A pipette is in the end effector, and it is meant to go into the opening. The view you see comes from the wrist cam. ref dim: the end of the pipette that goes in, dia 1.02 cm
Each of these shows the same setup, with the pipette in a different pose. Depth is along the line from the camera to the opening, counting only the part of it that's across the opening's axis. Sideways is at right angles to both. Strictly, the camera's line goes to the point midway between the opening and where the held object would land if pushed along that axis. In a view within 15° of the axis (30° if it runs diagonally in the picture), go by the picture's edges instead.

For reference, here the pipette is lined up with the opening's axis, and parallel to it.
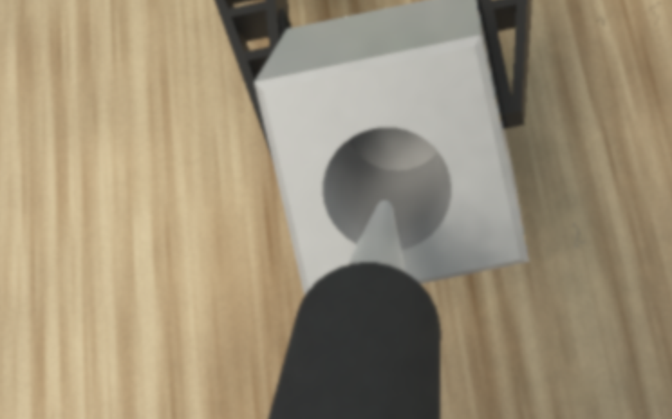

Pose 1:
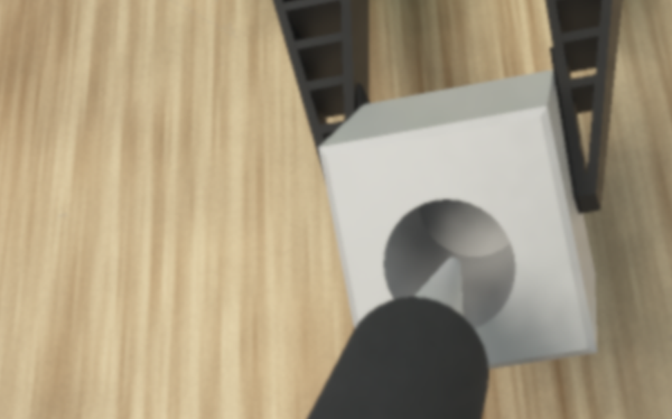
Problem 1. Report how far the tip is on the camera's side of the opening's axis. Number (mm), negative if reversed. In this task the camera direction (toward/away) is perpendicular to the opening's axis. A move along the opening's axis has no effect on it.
0.9
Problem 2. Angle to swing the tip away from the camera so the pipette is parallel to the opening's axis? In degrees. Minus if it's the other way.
0
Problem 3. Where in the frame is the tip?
(452, 265)
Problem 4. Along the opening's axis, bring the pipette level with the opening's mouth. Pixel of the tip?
(454, 260)

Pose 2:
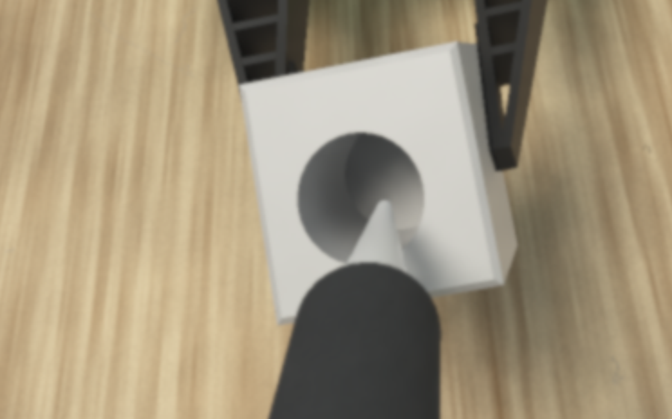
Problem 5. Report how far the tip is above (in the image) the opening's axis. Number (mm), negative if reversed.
-0.5
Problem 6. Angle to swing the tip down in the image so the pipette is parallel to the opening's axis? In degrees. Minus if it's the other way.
14
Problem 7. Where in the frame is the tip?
(384, 207)
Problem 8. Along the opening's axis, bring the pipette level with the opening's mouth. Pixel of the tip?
(391, 202)

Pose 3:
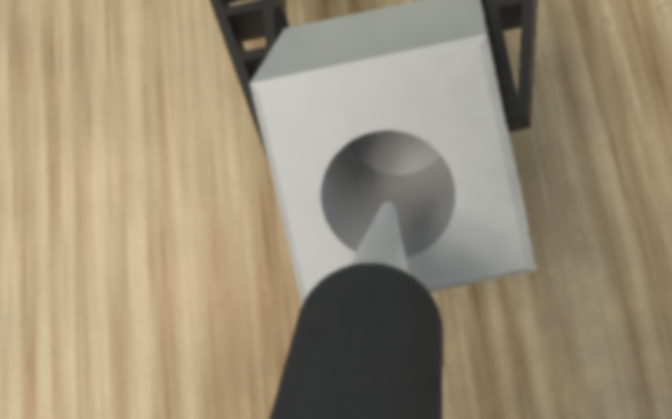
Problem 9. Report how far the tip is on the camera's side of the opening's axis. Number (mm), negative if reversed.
-1.8
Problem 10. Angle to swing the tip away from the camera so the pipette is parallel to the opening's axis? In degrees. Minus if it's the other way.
0
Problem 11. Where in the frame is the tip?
(387, 209)
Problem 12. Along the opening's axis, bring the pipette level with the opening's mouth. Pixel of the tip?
(387, 208)

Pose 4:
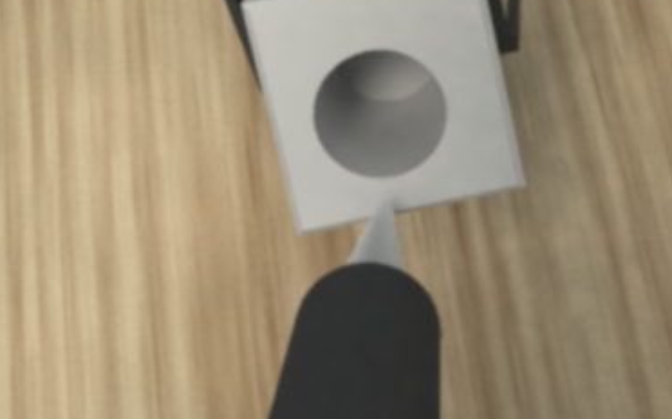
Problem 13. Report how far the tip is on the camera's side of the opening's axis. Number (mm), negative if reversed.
-12.0
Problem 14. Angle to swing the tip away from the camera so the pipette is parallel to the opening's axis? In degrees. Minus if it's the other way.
-2
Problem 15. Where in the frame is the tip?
(384, 207)
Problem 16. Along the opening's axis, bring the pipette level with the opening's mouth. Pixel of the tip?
(385, 199)

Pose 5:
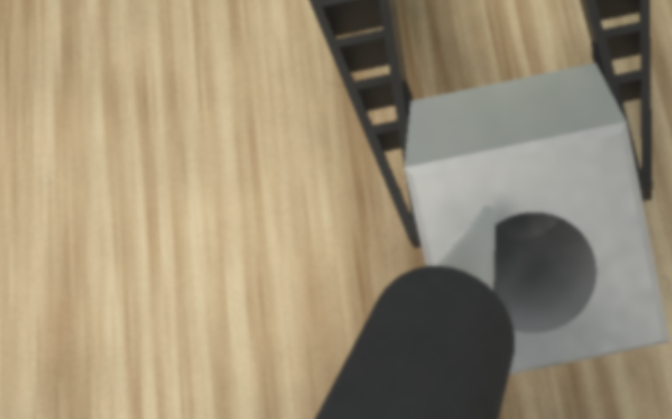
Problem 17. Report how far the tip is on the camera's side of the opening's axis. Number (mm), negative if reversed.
13.6
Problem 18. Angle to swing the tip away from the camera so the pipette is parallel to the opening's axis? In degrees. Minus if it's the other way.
-2
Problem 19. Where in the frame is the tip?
(488, 213)
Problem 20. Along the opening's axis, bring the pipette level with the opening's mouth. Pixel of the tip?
(485, 186)

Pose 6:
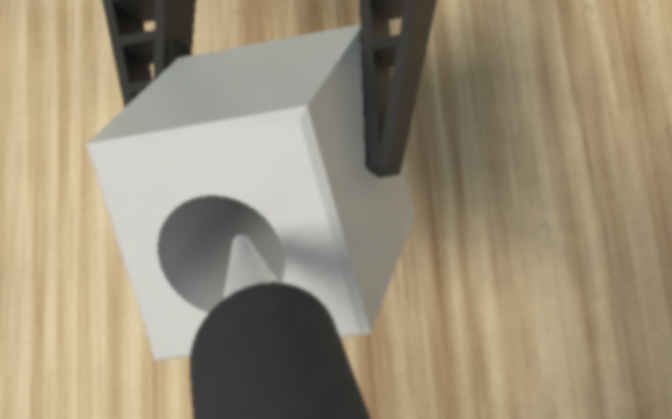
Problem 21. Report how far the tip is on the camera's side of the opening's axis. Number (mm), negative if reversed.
5.2
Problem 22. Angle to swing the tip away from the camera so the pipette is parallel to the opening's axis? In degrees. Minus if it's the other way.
-22
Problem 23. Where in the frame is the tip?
(240, 242)
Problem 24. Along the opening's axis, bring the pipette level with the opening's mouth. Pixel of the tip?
(246, 233)

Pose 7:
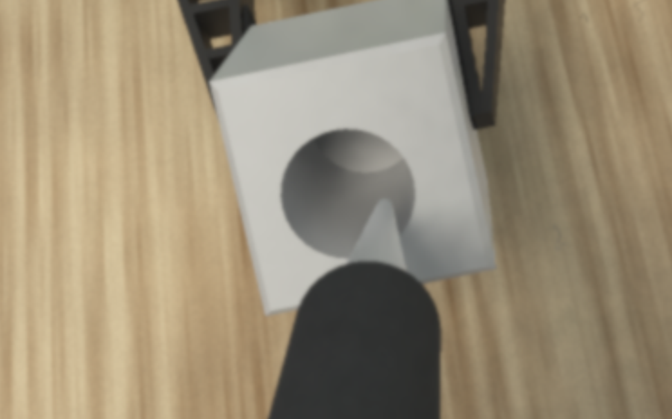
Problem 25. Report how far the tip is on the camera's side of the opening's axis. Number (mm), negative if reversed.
-0.7
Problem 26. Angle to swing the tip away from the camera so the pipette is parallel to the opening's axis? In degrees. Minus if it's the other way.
0
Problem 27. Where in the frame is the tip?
(384, 205)
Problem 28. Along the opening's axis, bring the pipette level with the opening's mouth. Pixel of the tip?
(384, 205)
